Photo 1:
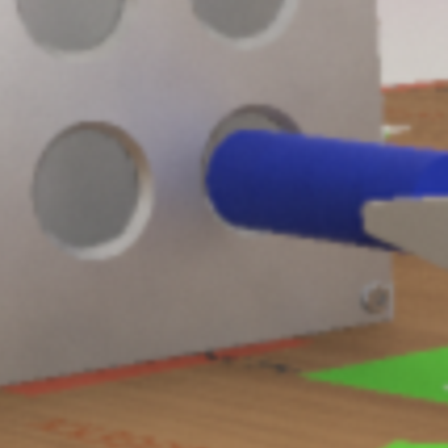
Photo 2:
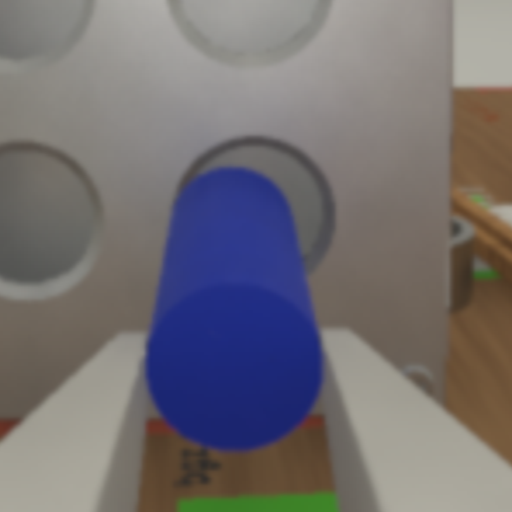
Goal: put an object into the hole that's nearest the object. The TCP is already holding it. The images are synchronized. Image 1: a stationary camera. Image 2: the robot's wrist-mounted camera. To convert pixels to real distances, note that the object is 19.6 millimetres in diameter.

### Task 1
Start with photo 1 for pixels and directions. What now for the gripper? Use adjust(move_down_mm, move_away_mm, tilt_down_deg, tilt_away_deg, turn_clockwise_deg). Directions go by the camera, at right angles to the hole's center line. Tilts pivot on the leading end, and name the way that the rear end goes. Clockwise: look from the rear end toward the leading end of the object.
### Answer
adjust(-1.8, 3.2, 0, 0, 0)
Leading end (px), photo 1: (248, 179)
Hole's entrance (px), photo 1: (257, 171)
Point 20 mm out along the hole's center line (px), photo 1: (319, 179)
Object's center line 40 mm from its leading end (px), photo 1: (376, 196)
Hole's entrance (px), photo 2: (253, 217)
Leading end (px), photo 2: (231, 227)
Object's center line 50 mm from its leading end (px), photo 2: (233, 331)
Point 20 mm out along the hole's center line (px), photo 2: (256, 251)
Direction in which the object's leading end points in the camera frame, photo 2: [0.00, -0.20, 0.98]
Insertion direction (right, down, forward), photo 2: [0.00, -0.21, 0.98]
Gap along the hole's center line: 1.9 mm
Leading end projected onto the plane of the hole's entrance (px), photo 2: (231, 224)
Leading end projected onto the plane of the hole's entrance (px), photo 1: (242, 178)
